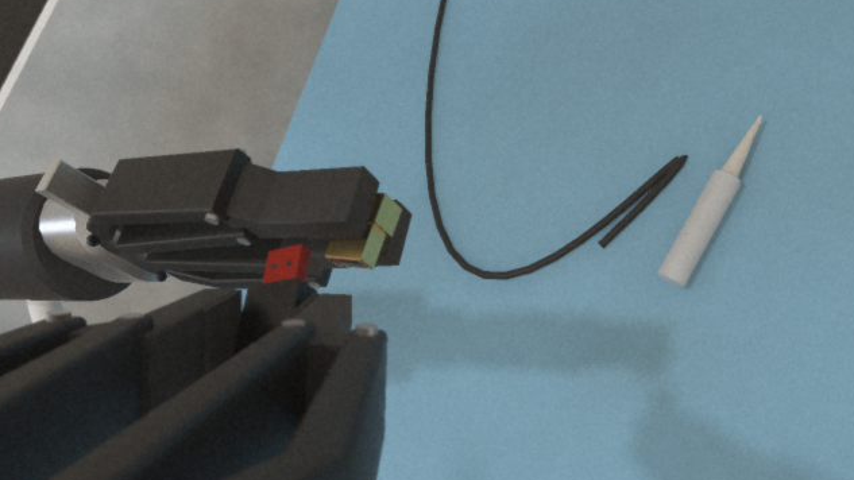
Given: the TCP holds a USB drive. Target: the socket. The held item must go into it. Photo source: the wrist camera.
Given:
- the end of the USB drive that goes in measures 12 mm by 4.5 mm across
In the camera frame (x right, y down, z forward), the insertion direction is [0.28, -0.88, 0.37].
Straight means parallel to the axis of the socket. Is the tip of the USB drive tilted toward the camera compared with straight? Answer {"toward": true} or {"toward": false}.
{"toward": false}
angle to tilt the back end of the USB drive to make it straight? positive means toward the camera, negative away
-11°
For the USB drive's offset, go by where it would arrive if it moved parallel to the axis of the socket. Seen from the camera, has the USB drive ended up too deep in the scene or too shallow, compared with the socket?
Too shallow
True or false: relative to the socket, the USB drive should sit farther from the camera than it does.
True
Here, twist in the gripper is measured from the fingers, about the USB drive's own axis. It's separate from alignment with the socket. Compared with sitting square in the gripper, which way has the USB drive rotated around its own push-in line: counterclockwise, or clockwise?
It has rotated counterclockwise, by 26 degrees.
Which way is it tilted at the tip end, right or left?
left
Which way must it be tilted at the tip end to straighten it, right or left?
right
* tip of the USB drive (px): [290, 250]
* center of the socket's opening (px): [348, 263]
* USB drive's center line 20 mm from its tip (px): [277, 314]
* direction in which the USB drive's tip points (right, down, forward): [0.04, -0.87, 0.49]
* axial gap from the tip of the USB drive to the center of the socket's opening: 8.7 mm
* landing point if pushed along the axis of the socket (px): [301, 224]
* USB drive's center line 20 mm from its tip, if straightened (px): [262, 314]
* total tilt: 16°
